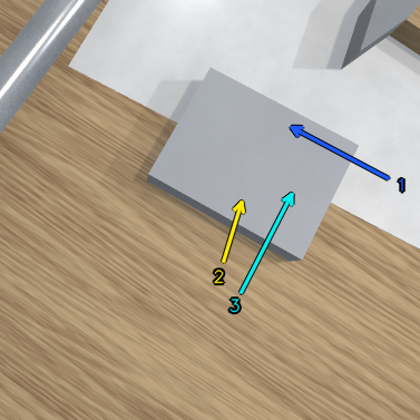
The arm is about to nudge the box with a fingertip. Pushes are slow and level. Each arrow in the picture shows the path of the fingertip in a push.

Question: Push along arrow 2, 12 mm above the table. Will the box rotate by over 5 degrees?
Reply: No.
